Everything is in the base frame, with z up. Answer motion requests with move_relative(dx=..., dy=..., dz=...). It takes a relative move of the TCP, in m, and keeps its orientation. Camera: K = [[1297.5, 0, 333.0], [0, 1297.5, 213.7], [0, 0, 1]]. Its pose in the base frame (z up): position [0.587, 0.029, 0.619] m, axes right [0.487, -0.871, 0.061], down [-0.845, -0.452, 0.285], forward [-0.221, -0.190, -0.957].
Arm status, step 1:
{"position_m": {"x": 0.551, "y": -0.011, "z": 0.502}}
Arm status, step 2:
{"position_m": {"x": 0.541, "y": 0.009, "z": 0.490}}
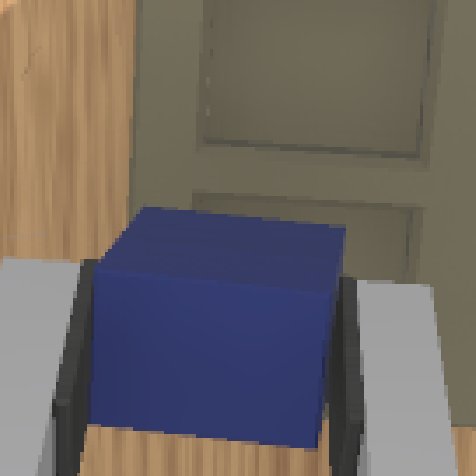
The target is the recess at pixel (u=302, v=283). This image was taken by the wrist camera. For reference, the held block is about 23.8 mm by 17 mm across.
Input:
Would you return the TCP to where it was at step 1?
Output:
move_relative(dx=0.010, dy=-0.020, dz=0.012)

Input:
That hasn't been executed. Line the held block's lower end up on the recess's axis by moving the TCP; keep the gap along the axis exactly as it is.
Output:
move_relative(dx=-0.002, dy=-0.010, dz=0.000)
